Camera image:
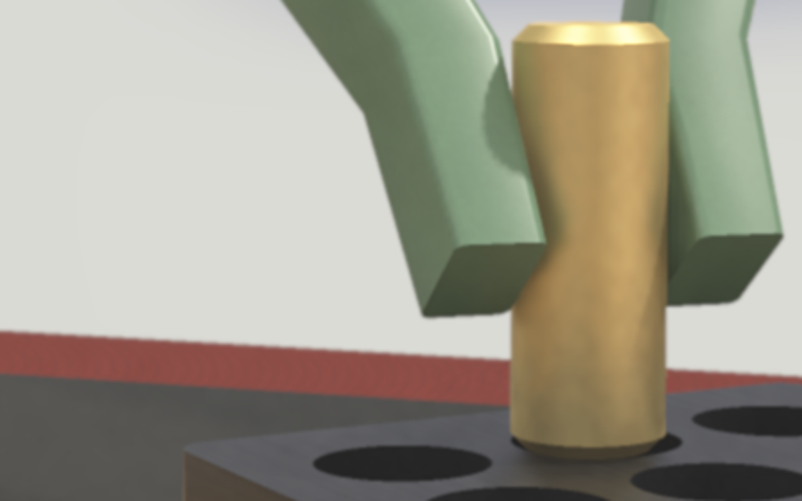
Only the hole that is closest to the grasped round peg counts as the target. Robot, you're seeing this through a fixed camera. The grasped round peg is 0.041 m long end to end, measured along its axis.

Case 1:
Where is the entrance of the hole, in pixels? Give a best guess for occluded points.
x=596, y=440

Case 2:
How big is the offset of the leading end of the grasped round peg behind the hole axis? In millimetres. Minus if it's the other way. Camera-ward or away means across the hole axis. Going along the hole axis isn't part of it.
-4

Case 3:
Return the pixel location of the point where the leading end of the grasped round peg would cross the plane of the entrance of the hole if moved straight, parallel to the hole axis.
x=587, y=448

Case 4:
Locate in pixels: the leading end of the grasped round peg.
x=587, y=447

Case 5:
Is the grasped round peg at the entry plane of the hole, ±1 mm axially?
Yes

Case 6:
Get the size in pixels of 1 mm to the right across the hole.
10.1

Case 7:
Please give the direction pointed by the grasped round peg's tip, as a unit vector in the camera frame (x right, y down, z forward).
[0.00, 0.99, 0.10]

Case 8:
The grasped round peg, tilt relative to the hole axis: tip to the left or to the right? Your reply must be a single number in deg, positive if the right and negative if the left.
0.0

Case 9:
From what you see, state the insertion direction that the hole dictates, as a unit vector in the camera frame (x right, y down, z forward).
[0.00, 0.99, 0.10]
